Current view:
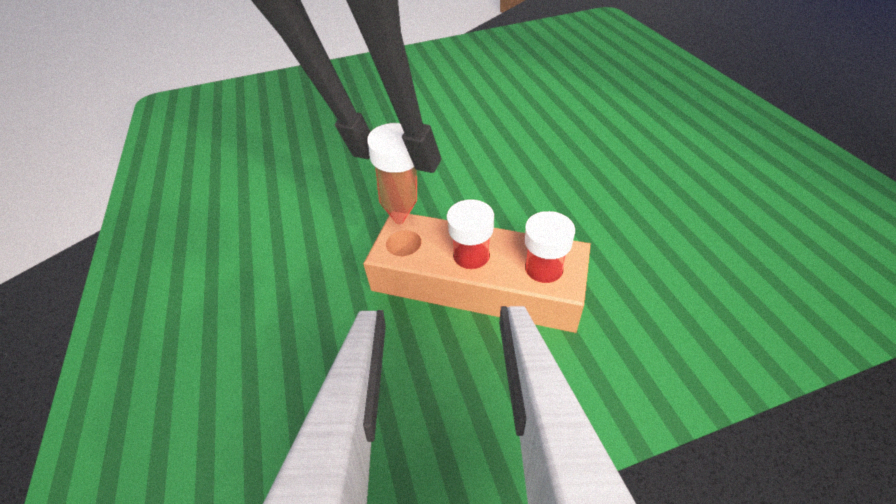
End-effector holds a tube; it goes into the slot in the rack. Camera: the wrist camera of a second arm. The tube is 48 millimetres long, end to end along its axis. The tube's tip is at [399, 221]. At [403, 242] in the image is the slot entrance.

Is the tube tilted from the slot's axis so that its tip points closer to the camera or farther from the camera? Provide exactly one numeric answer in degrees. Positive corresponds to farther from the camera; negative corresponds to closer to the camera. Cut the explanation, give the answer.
4

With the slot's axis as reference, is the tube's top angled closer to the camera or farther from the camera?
Closer

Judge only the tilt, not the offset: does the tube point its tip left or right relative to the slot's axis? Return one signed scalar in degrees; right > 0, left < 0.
-5

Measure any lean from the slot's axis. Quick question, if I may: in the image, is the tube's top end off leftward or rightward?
It is off 5° rightward.

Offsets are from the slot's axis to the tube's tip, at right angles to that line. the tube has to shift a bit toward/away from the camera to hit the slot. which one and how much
away, 2.2 mm

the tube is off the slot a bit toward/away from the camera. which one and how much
toward, 2.2 mm

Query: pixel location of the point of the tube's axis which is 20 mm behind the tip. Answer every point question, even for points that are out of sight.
[397, 190]

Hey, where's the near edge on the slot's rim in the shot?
[406, 255]

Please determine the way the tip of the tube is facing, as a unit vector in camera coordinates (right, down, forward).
[-0.05, 0.64, 0.77]

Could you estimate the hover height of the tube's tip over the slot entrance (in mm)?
17.7

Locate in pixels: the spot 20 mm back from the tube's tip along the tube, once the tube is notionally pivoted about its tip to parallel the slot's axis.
[393, 189]

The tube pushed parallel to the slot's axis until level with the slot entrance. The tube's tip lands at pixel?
[404, 246]
